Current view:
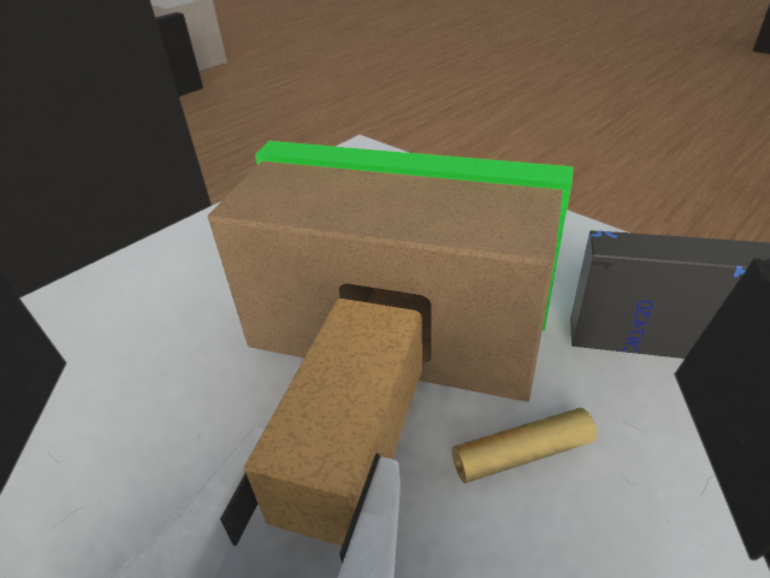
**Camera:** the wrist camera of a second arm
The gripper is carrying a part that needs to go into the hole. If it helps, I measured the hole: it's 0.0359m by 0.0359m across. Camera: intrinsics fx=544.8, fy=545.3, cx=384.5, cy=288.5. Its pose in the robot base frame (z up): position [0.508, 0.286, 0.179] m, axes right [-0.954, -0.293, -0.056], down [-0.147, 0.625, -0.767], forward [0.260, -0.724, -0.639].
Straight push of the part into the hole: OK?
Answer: Yes. It's lined up and straight, so push it straight in.

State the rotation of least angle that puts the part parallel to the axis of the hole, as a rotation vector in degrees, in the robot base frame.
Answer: [0, 0, 0]

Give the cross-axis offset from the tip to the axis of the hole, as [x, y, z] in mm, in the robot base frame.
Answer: [0.0, 0.0, -0.7]

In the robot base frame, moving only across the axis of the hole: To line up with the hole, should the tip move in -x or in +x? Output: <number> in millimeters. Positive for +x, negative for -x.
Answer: 0.0

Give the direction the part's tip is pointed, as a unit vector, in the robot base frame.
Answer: [0.00, -1.00, 0.00]

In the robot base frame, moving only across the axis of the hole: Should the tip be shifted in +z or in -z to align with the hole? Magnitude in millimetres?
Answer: -z, 0.7 mm

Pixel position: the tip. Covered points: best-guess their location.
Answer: [381, 334]

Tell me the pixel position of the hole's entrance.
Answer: [386, 324]

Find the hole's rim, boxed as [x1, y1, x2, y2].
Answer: [337, 282, 431, 364]

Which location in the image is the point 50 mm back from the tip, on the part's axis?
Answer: [333, 444]

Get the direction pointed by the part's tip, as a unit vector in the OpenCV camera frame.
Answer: [0.29, -0.63, 0.72]

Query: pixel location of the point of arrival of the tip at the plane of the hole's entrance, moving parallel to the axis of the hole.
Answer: [385, 323]
